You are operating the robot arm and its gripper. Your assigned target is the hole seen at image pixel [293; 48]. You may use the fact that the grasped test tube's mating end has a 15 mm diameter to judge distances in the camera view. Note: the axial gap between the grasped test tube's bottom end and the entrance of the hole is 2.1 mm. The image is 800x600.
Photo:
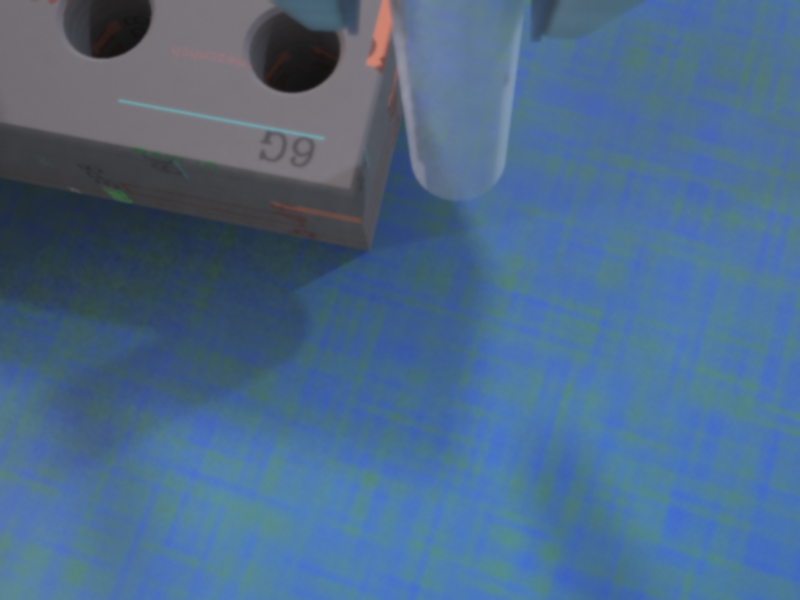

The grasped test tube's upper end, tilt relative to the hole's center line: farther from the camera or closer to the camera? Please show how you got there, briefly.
If it were straight, the grasped test tube would be seen about 23° from end-on
It's seen about 25° from end-on
Its upper end leans 25 - 23 = 2° farther from the camera, so its leading end points closer to the camera
Answer: farther
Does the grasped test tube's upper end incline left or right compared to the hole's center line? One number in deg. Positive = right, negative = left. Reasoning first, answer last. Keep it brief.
Leading end at (458, 159)
30 mm back along its center line: (457, 57)
If it were straight, that would be at (463, 65)
The difference has a component of 4.4 px left
At about 8.03 px/mm, that's 4.4 / 8.03 = 0.5 mm
Its upper end leans asin(0.5 / 30) = 1° that way, so its leading end points right
Answer: -1
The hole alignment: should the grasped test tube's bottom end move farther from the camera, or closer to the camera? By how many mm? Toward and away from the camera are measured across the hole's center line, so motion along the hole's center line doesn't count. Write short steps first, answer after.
Leading end at (458, 159), hole at (293, 48)
Gap along the axis ≈ 2.1 mm
Pushed straight in, it lands at (457, 164)
Its miss has a component of 142.9 px closer to the camera
Scale that way ≈ 5.5 px/mm
Offset = 142.9 / 5.5 = 26.0 mm
Answer: farther, 26.0 mm
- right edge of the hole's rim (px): (339, 40)
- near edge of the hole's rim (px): (300, 90)
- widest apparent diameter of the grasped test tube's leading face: 84 px
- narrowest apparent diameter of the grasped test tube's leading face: 77 px
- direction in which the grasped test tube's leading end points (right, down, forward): [0.07, 0.26, 0.96]
